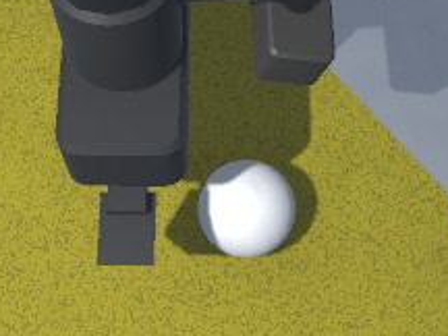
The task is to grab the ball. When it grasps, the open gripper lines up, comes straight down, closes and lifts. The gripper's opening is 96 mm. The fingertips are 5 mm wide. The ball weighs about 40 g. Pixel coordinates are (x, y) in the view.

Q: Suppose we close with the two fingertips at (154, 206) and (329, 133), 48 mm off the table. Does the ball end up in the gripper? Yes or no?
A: No
